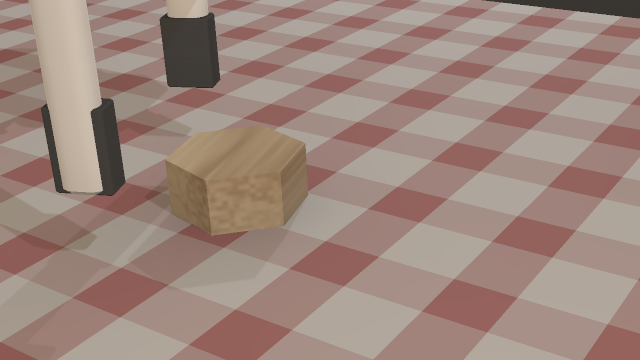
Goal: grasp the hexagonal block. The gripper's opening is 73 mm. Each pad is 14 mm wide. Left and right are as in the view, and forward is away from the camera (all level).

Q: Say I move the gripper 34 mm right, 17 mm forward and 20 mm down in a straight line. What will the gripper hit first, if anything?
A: The hexagonal block
